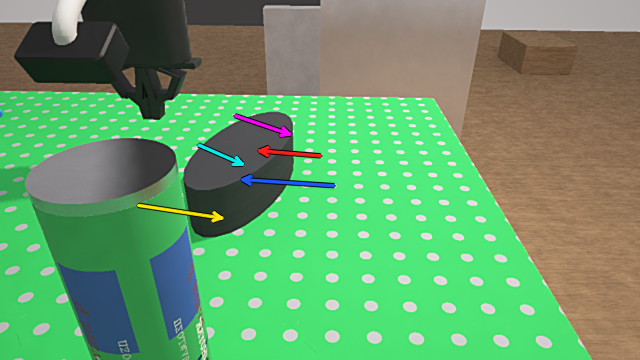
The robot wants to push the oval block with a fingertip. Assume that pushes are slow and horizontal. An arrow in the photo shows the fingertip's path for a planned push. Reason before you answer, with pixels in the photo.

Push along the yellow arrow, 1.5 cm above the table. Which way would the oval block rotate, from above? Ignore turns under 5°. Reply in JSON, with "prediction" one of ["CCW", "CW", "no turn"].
Center of mass: [246, 165]
Path: [138, 205] to [221, 217]
Looking along the push, its line passes 7.6 cm right of the center of mass.
Pushing on the right turns it counterclockwise.
Answer: {"prediction": "CCW"}
